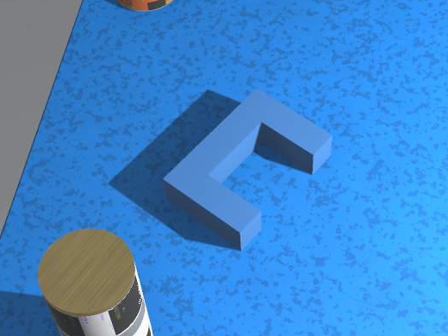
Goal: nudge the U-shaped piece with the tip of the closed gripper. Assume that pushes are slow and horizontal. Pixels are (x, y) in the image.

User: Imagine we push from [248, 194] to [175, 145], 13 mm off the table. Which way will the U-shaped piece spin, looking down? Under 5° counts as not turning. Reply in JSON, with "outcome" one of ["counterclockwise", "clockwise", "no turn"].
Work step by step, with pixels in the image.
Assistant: In the image, it goes mostly left.
The center of mass is at [241, 161].
The push's line passes below the center of mass.
Pushing left, below the center of mass, turns it clockwise.
Answer: {"outcome": "clockwise"}
